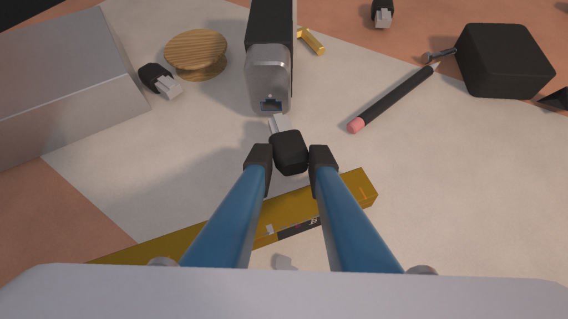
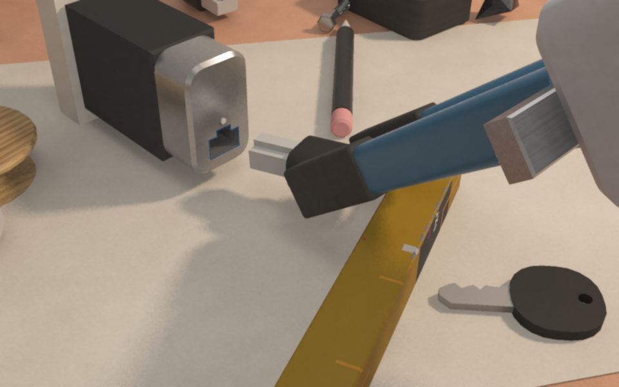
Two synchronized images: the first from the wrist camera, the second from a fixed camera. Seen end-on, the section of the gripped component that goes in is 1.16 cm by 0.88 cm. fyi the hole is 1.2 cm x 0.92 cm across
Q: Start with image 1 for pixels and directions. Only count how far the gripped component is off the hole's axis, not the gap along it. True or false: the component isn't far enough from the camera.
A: True
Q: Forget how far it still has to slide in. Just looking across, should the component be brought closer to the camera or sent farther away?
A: farther away
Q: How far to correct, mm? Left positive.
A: 4.4 mm
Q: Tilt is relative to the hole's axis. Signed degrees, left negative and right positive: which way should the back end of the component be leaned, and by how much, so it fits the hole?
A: -16°
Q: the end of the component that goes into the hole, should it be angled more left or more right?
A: right
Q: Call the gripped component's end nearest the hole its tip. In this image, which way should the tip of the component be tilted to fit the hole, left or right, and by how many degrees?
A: Right, 16 degrees
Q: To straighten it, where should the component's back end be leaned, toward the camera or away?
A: It should be leaned away from the camera.
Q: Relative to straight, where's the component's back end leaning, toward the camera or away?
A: It's leaning toward the camera.
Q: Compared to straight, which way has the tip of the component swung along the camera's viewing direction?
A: Away from the camera
